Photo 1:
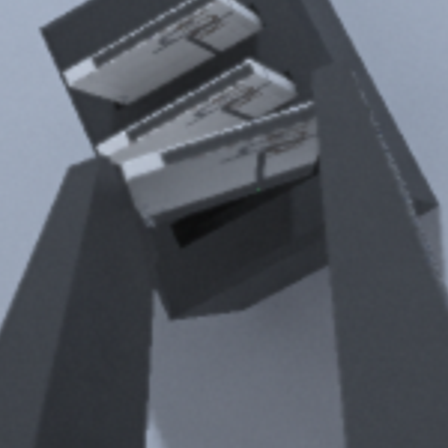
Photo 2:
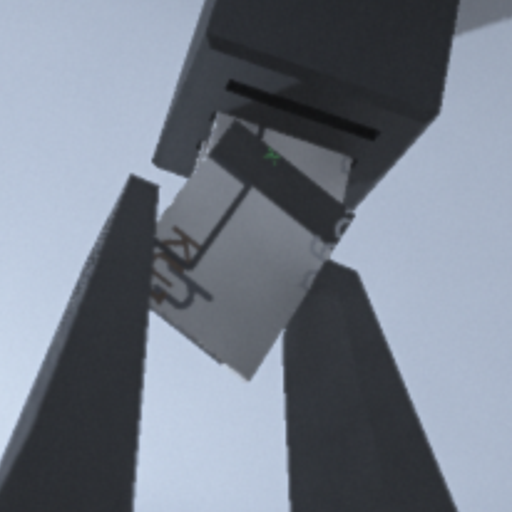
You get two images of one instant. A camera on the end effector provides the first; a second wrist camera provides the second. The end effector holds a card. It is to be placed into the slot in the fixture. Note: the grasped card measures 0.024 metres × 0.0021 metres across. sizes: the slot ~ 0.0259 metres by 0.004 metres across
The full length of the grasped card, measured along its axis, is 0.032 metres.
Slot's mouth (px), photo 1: (251, 194)
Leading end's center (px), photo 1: (225, 194)
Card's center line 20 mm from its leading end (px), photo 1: (225, 162)
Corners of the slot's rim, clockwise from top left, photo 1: (169, 224), (323, 139), (336, 164), (180, 249)
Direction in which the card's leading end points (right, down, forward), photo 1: [0.00, 0.37, 0.93]
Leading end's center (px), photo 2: (293, 168)
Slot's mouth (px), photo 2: (302, 110)
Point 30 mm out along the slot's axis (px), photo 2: (259, 280)
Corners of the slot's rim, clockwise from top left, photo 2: (229, 78), (382, 131), (373, 141), (224, 90)
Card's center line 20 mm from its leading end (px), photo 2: (225, 266)
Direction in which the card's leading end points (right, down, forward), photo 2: [0.53, -0.68, 0.51]
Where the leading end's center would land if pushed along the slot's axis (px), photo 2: (307, 112)
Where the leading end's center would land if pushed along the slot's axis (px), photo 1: (246, 197)
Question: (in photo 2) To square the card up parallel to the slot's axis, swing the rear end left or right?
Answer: Right
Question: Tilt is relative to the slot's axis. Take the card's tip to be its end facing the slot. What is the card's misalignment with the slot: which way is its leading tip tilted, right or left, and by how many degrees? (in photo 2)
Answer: Right, 18.0 degrees
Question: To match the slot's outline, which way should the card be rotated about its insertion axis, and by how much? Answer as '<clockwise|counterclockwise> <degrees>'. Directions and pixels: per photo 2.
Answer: counterclockwise 7.7
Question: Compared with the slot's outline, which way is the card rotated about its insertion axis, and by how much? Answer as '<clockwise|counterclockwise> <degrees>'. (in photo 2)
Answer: clockwise 7.7
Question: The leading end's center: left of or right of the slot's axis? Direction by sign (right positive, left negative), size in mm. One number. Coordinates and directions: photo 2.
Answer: 0.8
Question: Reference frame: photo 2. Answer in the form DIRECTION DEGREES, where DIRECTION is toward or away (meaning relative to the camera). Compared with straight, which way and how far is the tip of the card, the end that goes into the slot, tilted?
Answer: away 3.1
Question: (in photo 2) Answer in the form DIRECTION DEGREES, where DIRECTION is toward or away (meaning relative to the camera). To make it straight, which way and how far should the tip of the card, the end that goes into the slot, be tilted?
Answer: toward 3.1
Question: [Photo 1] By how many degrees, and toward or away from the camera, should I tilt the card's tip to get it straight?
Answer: 14.7 degrees, toward the camera.
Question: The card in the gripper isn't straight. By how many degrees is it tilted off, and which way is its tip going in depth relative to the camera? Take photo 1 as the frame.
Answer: 14.7°, tip away from the camera
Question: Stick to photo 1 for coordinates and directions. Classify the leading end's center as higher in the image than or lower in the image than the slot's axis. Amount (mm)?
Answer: 0.5 mm lower
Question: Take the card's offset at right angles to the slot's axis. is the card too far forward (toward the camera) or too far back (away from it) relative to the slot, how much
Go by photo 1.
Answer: too far back, 0.7 mm
